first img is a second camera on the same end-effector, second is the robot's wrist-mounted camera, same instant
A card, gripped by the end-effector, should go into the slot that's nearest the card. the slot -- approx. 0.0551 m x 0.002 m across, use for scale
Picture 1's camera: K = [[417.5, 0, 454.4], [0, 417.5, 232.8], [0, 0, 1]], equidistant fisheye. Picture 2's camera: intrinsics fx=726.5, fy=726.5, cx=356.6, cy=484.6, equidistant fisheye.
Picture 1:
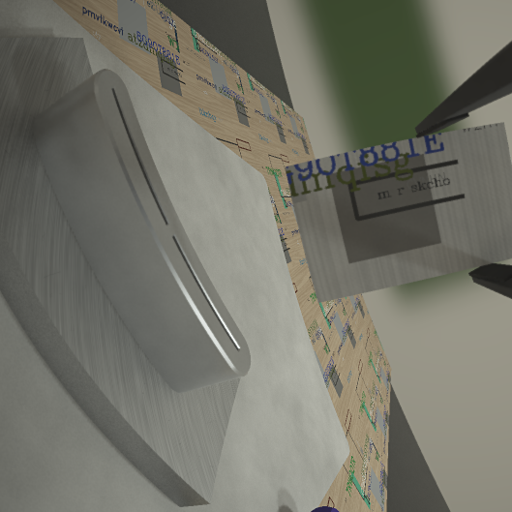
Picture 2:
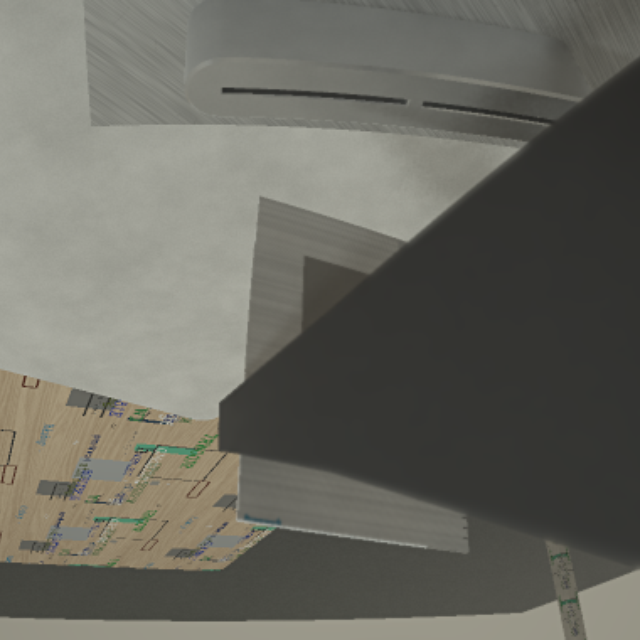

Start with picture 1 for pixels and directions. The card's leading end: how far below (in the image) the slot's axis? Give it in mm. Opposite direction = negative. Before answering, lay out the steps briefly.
Leading end at (300, 236), slot at (206, 296)
Gap along the axis ≈ 45.2 mm
Pushed straight in, it lands at (204, 272)
Its miss has a component of 23.9 px up in the image
Scale that way ≈ 2.5 px/mm
Offset = 23.9 / 2.5 = 9.6 mm
Answer: -9.6
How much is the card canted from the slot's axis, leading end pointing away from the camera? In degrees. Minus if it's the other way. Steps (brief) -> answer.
If it were straight, the card would be seen about 75° from end-on
It's seen about 77° from end-on
Its back end leans 77 - 75 = 2° away from the camera, so its leading end points toward the camera
Answer: -2
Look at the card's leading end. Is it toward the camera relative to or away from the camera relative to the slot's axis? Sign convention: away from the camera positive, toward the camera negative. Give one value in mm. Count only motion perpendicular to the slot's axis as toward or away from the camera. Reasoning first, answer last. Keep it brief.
Picture 1: leading end at (300, 236), slot at (206, 296)
Picture 2: leading end at (355, 225), slot at (317, 95)
Let g be the gap along the axis, d the offset away from picture 1's camera, and s the offset downward in picture 1
s ≈ -9.6 mm
In picture 1 it looks 41.7 mm out along the axis: 0.87 g + 0.5 d + 0.02 s = 41.7
In picture 2 it looks 4.5 mm across the axis (right is positive): -0.6 d - 0.8 s = 4.5
Solving: g = 45.1 mm, d = 5.3 mm
Answer: 5.3
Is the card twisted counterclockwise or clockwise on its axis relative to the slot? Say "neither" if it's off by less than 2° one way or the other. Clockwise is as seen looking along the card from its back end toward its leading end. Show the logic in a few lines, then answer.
Across its leading end, its midline runs from (285, 170) to (317, 299)
Matched to the slot, that would run from (282, 172) to (319, 292)
So it's rolled about 14° clockwise
Answer: clockwise
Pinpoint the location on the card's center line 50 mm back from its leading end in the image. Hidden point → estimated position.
(427, 207)
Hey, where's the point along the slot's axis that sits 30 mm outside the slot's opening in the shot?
(269, 274)
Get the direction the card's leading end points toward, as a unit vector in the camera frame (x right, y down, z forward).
[-0.97, 0.22, -0.14]
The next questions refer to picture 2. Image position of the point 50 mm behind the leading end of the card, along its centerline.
(358, 387)
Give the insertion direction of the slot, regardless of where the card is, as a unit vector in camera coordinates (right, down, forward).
[-0.13, -0.93, 0.35]
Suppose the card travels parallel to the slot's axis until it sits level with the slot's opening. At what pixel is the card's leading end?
(335, 117)
